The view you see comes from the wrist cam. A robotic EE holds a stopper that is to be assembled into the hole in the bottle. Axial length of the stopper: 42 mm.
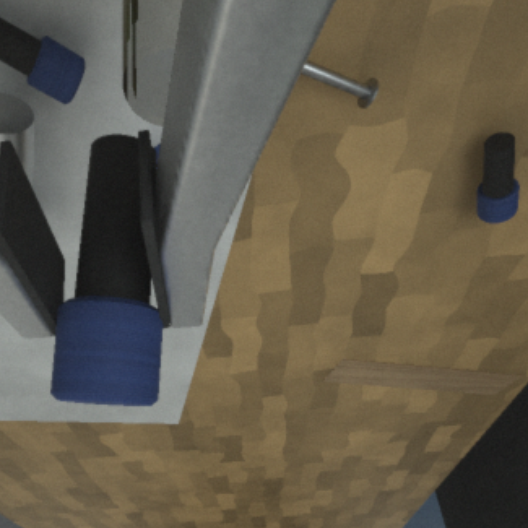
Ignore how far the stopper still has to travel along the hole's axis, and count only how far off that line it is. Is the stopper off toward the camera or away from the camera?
away from the camera
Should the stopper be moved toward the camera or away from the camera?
toward the camera
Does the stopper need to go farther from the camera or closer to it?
Closer to the camera, by 8 mm.
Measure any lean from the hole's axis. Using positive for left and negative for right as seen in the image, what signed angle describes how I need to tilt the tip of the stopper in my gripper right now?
5°
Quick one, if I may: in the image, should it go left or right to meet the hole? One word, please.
right
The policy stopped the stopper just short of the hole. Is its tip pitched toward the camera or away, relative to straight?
Its tip is pitched toward the camera.
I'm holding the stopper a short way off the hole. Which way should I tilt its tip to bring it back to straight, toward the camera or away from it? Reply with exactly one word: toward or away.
away
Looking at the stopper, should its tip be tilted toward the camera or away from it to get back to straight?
away
